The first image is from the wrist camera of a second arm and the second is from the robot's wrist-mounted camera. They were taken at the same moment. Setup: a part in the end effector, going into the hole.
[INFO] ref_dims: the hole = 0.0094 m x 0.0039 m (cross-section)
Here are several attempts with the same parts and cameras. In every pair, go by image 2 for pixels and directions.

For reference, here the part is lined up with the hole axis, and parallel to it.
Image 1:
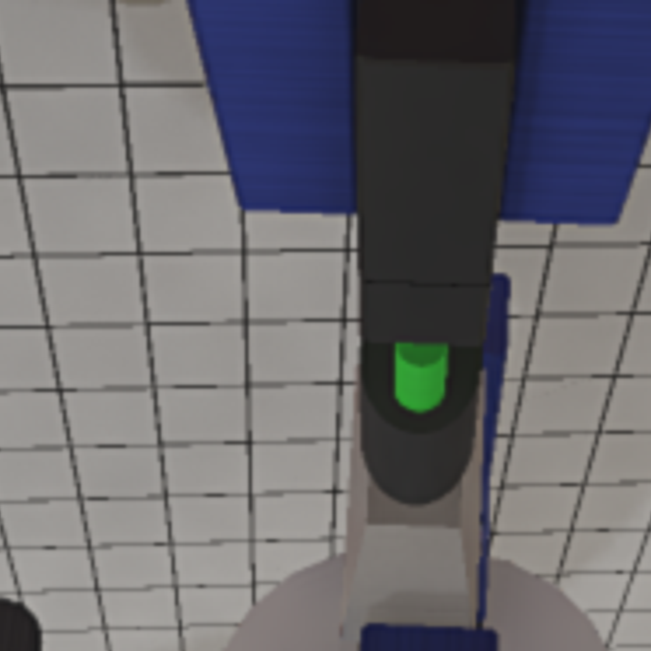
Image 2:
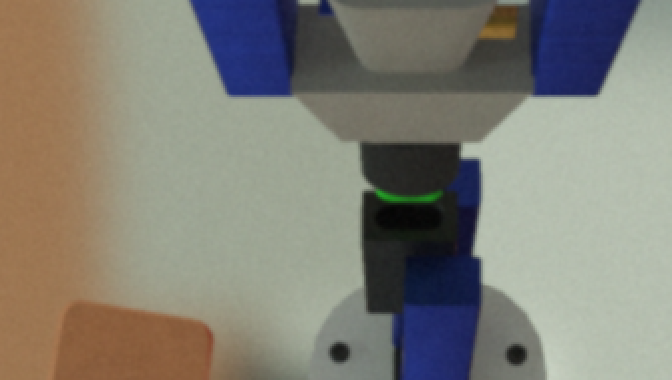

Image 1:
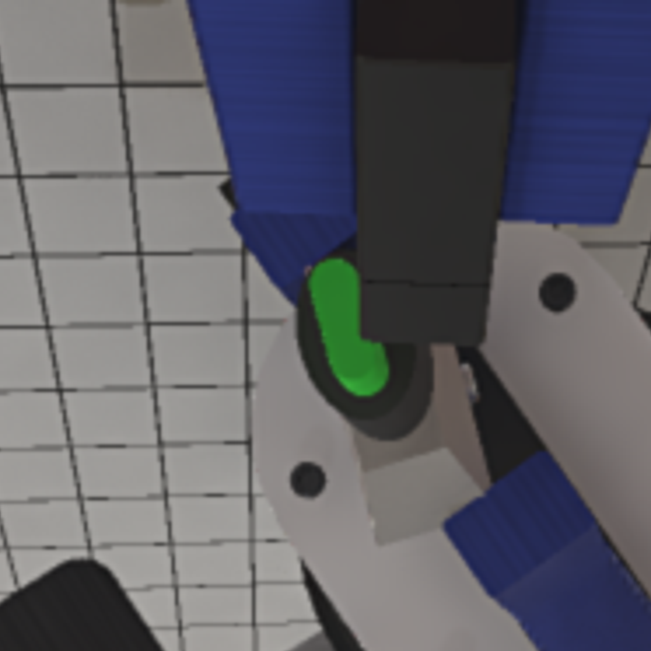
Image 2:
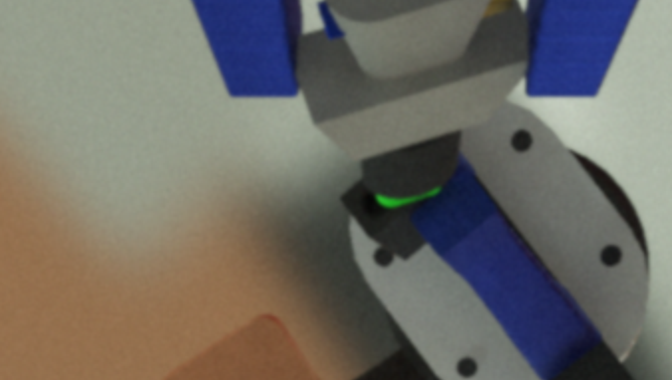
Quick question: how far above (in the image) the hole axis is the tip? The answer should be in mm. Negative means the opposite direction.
-2.9

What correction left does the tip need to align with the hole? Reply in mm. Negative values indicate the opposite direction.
+5.6

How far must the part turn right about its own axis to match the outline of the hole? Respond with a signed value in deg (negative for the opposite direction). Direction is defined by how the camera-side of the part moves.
+17

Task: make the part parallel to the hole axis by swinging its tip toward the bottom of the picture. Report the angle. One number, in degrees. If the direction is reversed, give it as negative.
-20

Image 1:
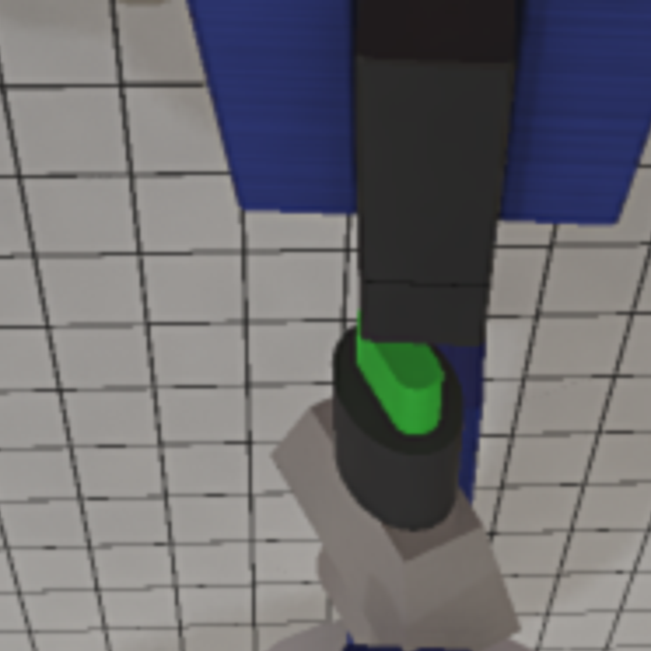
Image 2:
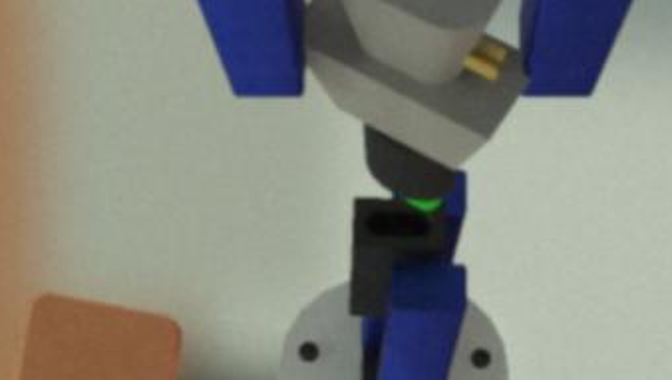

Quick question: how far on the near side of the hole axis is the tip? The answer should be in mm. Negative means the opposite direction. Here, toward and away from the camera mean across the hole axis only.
+1.5

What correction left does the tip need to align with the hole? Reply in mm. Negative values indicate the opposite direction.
+0.9

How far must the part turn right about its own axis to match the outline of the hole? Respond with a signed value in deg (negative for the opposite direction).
+31
